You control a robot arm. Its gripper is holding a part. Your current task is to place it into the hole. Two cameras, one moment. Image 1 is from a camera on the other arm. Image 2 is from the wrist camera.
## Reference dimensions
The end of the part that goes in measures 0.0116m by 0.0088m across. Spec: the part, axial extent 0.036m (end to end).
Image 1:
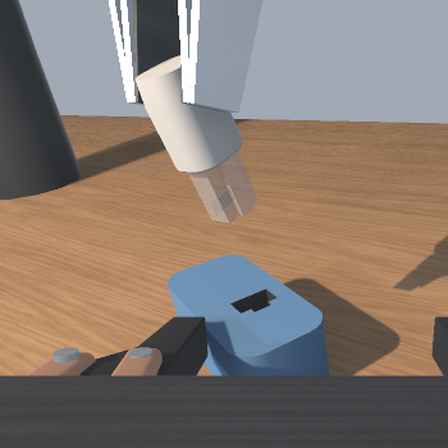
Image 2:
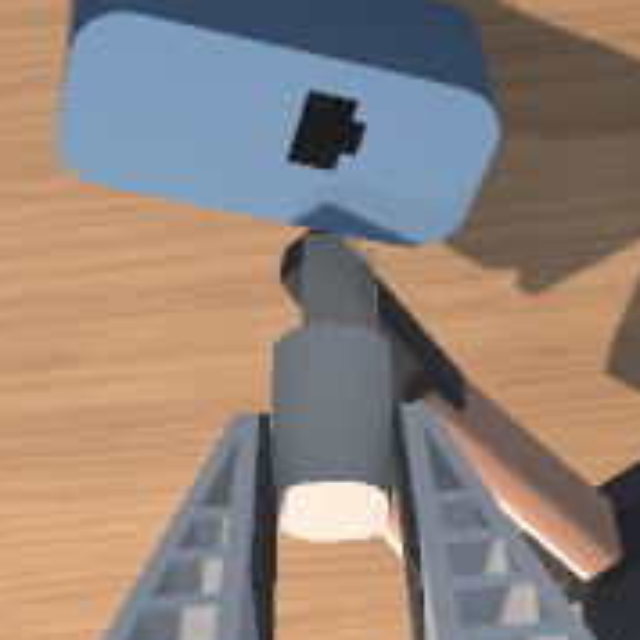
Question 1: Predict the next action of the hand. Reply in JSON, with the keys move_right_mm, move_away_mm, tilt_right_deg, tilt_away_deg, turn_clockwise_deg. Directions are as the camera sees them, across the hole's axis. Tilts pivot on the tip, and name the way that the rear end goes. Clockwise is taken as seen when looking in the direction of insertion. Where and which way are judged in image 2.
{"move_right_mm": -0.3, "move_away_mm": -0.1, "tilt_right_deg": 3, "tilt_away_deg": -13, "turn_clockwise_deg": 20}
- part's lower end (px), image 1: [235, 209]
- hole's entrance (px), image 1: [253, 300]
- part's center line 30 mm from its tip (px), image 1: [182, 94]
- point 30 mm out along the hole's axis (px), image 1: [233, 204]
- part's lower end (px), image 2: [332, 261]
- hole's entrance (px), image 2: [322, 131]
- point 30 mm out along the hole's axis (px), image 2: [330, 268]
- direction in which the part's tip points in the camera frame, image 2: [0.01, -0.87, 0.50]
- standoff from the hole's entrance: 28.4 mm
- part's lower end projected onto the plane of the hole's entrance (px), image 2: [323, 132]
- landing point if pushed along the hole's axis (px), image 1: [254, 301]
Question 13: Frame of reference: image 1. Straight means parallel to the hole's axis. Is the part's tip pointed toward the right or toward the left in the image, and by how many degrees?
Toward the right, 11.8°
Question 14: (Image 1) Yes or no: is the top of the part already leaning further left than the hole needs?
yes
